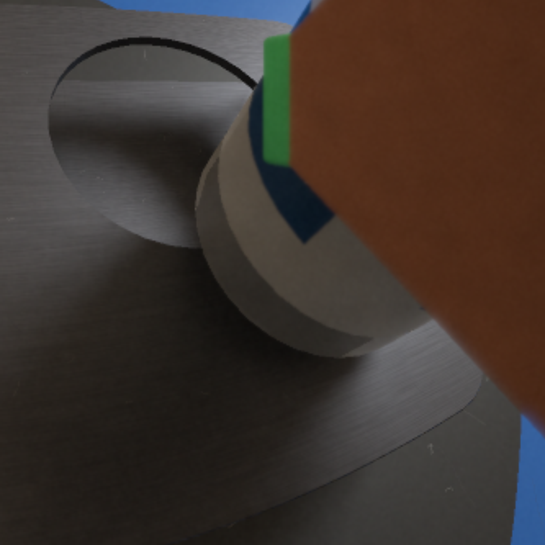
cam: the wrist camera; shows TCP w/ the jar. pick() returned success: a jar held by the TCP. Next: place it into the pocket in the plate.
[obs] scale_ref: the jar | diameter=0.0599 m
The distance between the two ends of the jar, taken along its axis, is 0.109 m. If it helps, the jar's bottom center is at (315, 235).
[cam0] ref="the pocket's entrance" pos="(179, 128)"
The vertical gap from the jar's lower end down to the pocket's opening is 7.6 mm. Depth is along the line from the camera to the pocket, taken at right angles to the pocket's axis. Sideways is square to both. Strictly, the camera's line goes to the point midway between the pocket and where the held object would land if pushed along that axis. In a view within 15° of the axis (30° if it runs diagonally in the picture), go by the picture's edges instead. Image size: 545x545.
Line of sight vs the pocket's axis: 43°
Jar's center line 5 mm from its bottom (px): (326, 224)

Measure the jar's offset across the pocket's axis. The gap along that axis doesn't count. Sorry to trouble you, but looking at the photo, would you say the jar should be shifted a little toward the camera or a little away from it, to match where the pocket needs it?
away
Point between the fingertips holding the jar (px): (434, 100)
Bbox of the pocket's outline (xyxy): [48, 37, 297, 248]
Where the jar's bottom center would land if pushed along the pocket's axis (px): (299, 249)
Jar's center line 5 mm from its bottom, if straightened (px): (326, 225)
